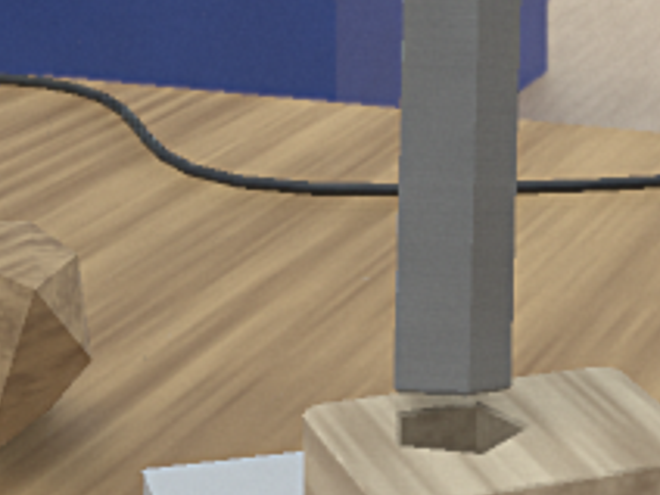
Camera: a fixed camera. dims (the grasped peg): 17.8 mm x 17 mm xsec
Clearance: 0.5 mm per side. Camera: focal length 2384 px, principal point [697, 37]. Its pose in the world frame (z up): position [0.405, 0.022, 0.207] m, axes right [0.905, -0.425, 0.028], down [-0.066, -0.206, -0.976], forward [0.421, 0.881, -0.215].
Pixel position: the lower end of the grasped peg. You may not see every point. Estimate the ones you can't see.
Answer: [446, 390]

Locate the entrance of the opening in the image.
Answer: [456, 427]

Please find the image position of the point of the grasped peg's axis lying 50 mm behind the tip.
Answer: [455, 44]

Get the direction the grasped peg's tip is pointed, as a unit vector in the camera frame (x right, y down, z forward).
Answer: [-0.02, 1.00, -0.05]

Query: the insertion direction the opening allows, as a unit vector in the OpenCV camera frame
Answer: [-0.03, 0.98, 0.21]

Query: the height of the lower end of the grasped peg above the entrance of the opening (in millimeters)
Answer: 3.9 mm

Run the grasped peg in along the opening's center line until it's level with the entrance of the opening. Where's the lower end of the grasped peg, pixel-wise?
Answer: [446, 415]

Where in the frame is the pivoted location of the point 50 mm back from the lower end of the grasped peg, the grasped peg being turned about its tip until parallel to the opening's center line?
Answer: [448, 52]

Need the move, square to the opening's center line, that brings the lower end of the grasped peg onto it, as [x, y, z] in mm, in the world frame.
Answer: [-0.1, -4.9, 0.0]

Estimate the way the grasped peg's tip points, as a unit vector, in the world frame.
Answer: [-0.11, -0.24, -0.97]

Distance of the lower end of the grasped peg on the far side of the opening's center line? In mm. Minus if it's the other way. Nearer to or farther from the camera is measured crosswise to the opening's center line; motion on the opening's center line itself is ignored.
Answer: 4.6

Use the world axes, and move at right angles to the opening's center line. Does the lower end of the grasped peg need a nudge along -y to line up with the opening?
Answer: Yes

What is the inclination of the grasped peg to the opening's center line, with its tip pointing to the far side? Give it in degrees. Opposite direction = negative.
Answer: -15

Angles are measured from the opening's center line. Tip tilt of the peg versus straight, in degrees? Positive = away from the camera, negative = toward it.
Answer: -15°
